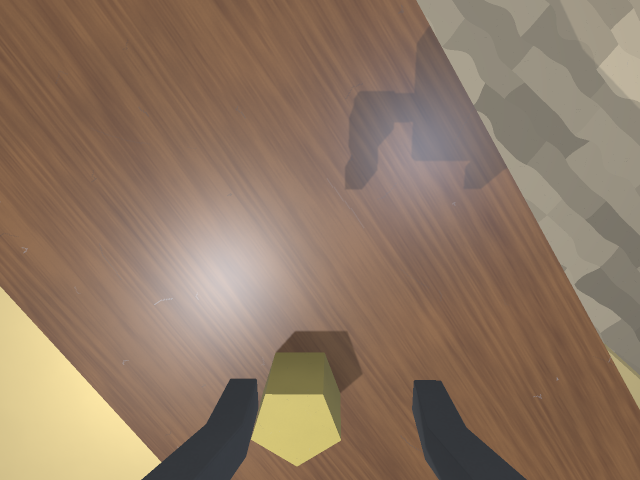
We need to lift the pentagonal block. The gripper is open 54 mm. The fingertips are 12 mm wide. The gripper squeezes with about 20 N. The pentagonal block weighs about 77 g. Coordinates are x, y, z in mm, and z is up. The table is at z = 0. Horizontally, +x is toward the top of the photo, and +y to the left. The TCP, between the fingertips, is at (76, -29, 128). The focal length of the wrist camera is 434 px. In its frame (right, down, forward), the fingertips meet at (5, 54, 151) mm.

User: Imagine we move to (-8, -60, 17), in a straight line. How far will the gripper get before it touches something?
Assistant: About 109 mm

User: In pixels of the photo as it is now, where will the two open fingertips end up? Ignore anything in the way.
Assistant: (339, 399) and (423, 400)

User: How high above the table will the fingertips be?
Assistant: 17 mm

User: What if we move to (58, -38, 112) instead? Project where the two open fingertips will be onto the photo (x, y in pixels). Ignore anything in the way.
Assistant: (289, 408) and (426, 410)

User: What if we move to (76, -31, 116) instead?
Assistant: (268, 373) and (412, 375)

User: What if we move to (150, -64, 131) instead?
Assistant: (365, 187) and (553, 186)

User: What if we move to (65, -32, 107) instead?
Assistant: (275, 386) and (409, 387)

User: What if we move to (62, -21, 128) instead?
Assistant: (239, 426) and (390, 428)

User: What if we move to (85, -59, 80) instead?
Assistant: (341, 310) and (462, 311)

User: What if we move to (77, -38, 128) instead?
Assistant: (285, 392) and (441, 393)

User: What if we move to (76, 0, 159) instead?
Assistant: (140, 458) and (329, 461)
